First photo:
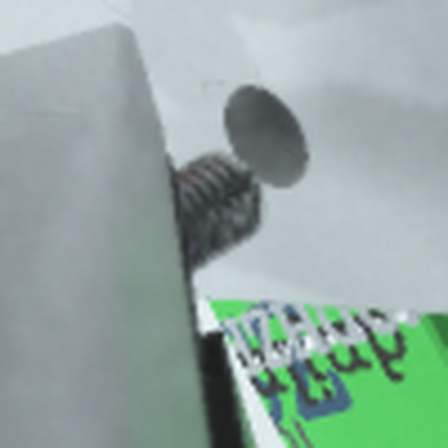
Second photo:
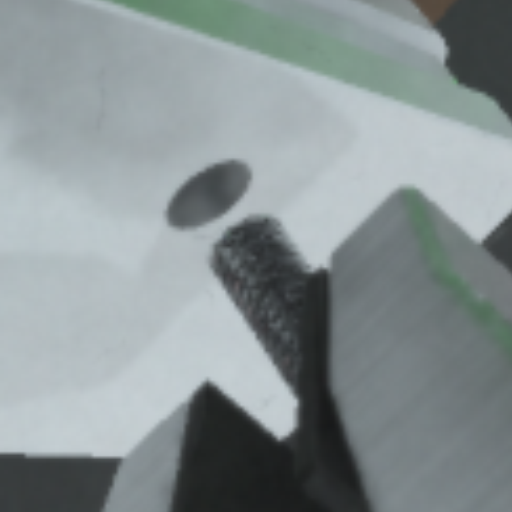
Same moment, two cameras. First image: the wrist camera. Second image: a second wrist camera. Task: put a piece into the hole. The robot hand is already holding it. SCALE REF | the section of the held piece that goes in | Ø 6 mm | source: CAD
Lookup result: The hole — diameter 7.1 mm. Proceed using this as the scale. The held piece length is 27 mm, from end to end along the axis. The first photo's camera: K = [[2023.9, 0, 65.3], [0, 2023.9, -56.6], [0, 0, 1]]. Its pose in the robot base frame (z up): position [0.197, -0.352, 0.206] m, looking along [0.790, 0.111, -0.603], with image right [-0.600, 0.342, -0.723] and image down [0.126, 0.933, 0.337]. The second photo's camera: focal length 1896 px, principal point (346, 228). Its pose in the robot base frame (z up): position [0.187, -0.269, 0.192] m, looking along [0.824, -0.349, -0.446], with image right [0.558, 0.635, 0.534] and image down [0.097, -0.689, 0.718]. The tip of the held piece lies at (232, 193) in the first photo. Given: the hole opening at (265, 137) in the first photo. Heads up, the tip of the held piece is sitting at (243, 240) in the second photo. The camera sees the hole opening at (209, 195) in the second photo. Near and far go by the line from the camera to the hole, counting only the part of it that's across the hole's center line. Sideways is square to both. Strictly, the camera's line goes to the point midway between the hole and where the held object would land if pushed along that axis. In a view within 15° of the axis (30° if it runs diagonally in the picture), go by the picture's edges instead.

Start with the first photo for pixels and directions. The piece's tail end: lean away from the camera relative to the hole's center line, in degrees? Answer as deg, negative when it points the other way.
-1
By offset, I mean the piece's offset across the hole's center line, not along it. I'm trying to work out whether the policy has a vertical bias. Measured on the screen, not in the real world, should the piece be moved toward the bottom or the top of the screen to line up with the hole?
Top
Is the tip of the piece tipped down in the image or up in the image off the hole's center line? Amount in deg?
1° down
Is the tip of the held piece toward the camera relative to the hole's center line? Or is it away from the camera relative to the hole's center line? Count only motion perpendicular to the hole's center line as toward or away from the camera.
Toward
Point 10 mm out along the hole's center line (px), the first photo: (156, 201)
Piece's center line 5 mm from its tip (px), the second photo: (278, 294)
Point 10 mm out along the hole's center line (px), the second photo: (281, 297)
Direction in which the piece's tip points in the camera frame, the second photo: [-0.51, -0.73, 0.45]
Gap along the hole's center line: 6.0 mm
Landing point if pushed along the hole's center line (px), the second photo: (199, 179)
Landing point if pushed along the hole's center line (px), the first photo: (296, 153)
